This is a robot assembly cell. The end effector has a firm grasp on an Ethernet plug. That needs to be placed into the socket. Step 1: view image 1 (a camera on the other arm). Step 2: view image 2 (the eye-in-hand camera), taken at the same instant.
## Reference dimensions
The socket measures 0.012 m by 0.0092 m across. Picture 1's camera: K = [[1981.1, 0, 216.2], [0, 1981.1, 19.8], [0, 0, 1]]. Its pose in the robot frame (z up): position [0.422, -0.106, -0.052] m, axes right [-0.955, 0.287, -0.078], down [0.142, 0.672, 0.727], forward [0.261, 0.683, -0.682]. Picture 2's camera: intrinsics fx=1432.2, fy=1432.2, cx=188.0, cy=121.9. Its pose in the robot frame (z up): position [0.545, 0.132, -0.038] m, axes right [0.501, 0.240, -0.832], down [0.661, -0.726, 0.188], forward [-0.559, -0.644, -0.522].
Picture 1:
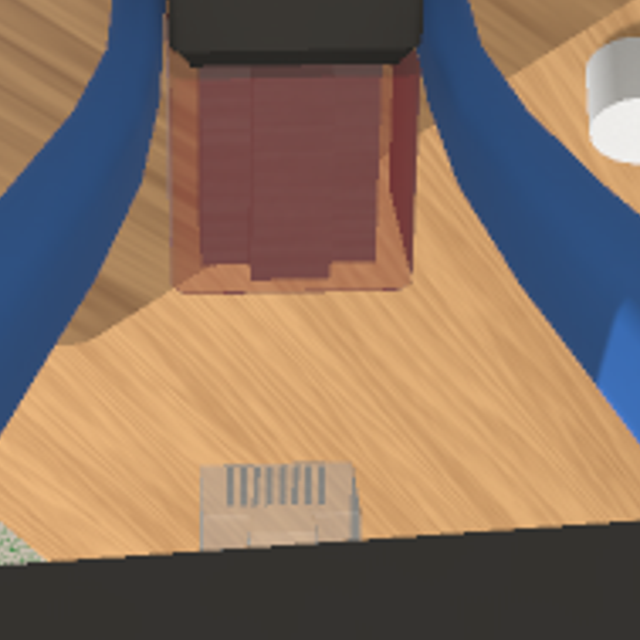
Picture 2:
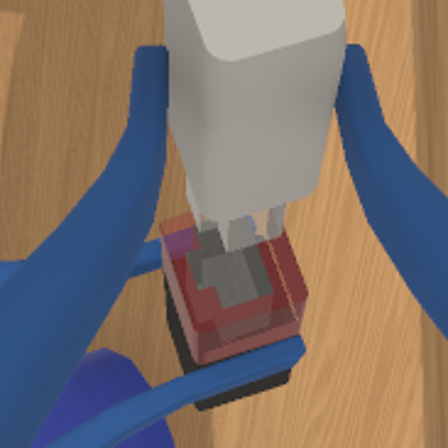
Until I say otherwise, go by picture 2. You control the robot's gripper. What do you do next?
It's lined up and straight, so guide it straight in.
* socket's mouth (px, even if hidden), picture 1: x=284, y=238
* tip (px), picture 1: x=279, y=488
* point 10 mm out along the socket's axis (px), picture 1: x=283, y=360
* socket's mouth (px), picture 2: x=233, y=258
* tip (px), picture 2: x=237, y=200
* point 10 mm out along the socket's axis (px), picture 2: x=235, y=232
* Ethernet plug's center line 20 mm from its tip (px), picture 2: x=243, y=129
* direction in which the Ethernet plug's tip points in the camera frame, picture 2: [0.00, 0.42, 0.91]
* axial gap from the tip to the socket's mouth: 21.2 mm
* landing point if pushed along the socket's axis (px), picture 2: x=233, y=259
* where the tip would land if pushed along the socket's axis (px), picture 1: x=282, y=238
